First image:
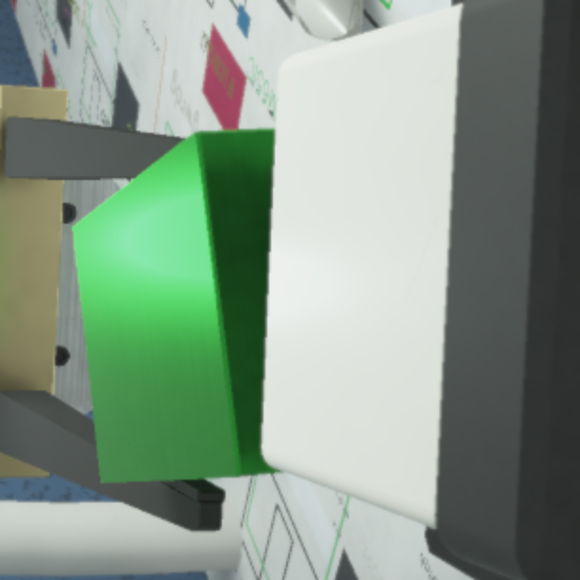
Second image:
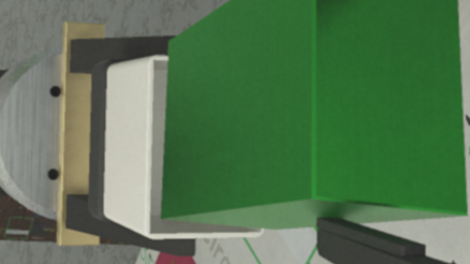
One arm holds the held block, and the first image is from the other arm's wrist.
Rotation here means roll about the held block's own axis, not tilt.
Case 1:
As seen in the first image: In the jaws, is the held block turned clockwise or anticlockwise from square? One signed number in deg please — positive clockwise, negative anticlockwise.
-5.9

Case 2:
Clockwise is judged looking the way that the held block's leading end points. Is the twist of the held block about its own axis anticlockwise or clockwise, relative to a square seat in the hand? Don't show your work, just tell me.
Clockwise

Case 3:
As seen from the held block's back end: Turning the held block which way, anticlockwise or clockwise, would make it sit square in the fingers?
Anticlockwise
